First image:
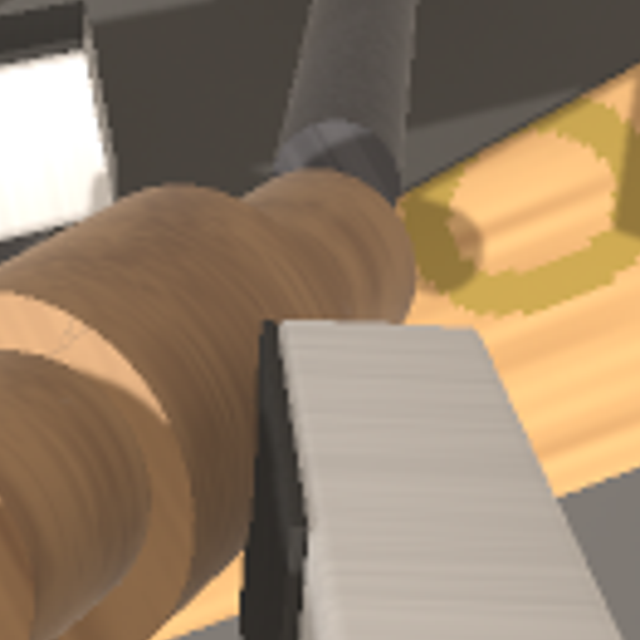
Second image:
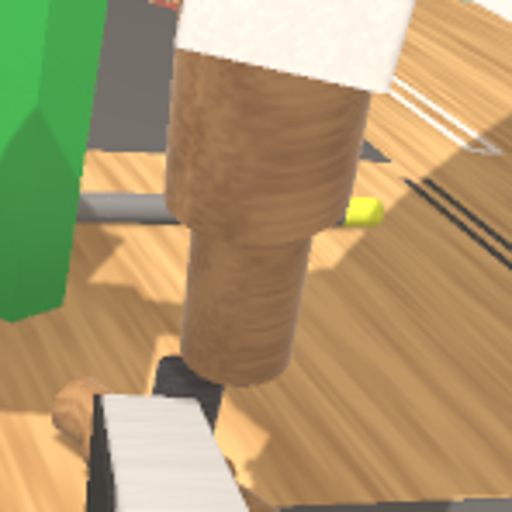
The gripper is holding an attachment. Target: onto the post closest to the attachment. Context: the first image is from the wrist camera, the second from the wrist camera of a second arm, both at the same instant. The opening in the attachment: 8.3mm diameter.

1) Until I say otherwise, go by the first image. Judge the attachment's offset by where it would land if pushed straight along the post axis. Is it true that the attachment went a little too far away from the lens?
Yes
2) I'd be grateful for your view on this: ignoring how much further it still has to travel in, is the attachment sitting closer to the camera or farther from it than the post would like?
farther
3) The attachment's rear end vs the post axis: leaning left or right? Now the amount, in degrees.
16° left
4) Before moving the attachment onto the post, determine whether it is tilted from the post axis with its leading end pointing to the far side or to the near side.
Far side
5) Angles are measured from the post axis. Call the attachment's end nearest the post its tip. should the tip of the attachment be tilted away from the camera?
no
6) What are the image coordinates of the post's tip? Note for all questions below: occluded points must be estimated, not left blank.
x=335, y=184
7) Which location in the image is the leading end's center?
x=321, y=268
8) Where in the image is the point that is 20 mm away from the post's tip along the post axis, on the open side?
x=317, y=293
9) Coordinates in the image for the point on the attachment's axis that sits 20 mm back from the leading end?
x=204, y=353
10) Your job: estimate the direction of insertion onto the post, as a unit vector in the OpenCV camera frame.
[0.10, -0.42, 0.90]
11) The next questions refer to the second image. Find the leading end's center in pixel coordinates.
x=235, y=350
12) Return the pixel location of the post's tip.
x=192, y=370
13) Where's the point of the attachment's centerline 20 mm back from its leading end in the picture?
x=257, y=192
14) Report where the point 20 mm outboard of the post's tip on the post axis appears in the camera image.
x=229, y=195
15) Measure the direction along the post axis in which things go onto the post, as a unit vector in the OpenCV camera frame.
[-0.13, 0.82, 0.56]
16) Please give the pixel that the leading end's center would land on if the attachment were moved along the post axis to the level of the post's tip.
x=228, y=380
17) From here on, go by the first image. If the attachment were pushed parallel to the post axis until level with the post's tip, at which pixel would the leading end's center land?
x=324, y=249
